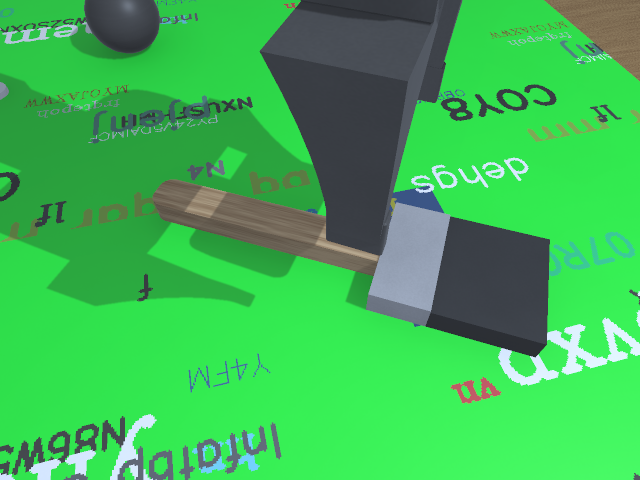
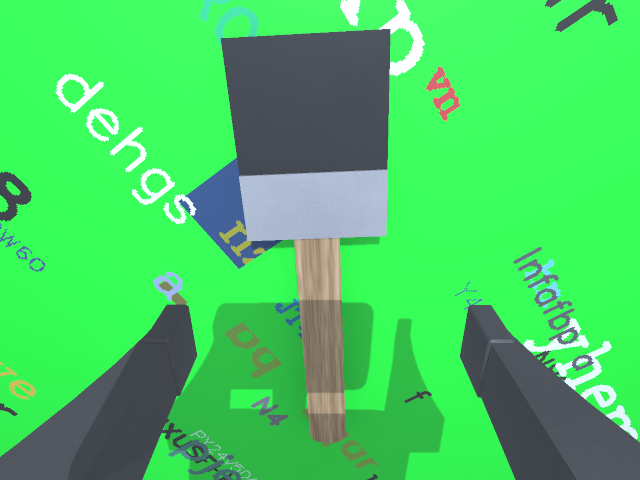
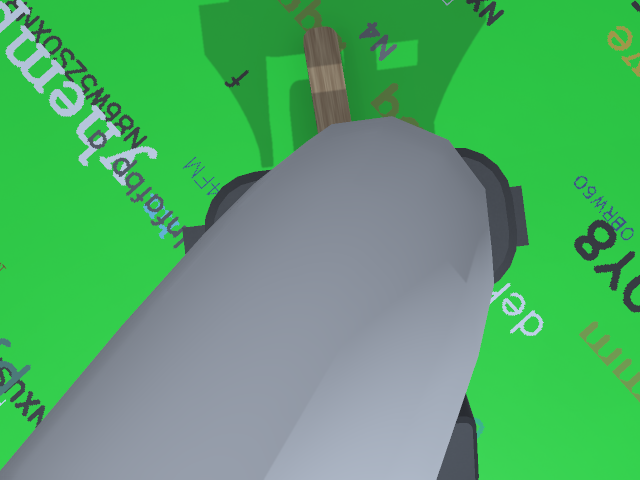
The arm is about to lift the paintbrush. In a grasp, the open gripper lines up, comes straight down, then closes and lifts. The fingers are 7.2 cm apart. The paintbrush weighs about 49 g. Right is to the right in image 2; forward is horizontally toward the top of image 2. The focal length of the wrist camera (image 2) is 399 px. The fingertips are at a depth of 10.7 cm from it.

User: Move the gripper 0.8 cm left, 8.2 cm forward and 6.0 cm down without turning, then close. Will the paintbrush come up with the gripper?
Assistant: No.
